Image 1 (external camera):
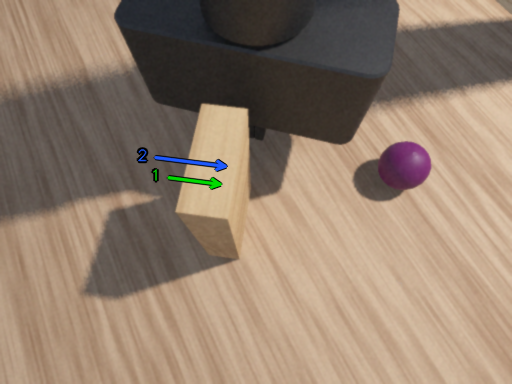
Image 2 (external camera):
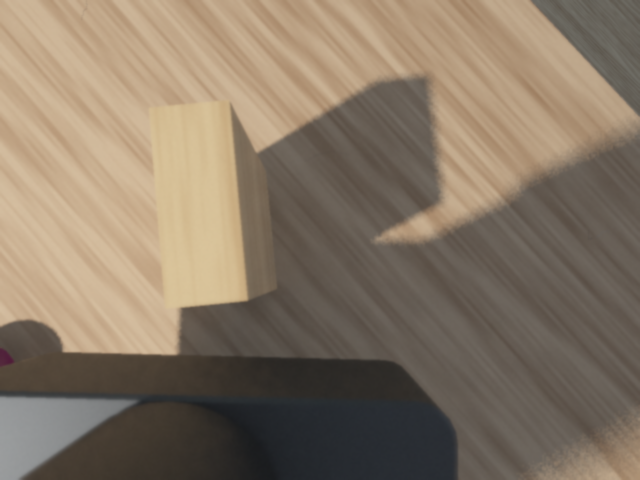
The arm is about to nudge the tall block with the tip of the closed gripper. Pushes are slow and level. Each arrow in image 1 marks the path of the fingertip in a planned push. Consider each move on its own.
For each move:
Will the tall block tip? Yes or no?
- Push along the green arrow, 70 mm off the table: Yes
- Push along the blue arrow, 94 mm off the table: Yes
